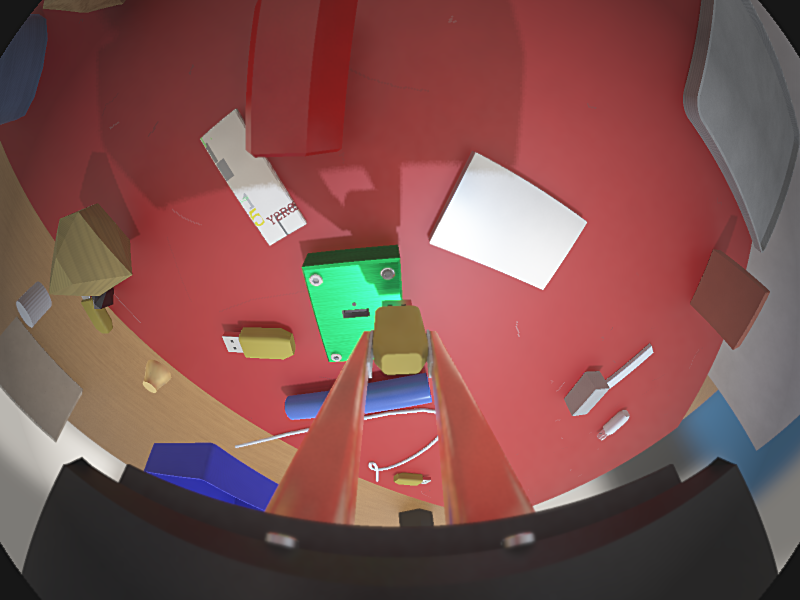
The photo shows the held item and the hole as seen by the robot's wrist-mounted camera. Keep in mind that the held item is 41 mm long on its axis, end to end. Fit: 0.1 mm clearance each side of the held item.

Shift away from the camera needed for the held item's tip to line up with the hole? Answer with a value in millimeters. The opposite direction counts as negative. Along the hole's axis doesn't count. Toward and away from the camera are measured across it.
+9.0
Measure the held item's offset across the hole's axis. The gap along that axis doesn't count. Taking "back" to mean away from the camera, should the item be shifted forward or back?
back
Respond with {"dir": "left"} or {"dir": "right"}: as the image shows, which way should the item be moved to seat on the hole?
{"dir": "left"}
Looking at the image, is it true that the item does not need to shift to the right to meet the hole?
Yes
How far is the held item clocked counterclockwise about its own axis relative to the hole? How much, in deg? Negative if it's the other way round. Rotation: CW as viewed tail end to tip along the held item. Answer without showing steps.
-3
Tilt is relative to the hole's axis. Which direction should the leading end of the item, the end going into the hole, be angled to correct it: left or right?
left
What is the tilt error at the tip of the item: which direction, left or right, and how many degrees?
Right, 2°
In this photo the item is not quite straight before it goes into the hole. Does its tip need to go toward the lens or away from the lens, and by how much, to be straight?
Toward the lens, 12°
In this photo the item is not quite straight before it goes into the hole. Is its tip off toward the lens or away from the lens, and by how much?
Away from the lens, 12°
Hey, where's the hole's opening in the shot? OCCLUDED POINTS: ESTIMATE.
(355, 313)
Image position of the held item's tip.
(396, 304)
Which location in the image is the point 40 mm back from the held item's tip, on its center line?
(401, 362)
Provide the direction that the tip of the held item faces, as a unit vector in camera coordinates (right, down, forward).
[-0.05, -0.39, 0.92]
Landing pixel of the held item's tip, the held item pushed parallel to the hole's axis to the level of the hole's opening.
(395, 296)
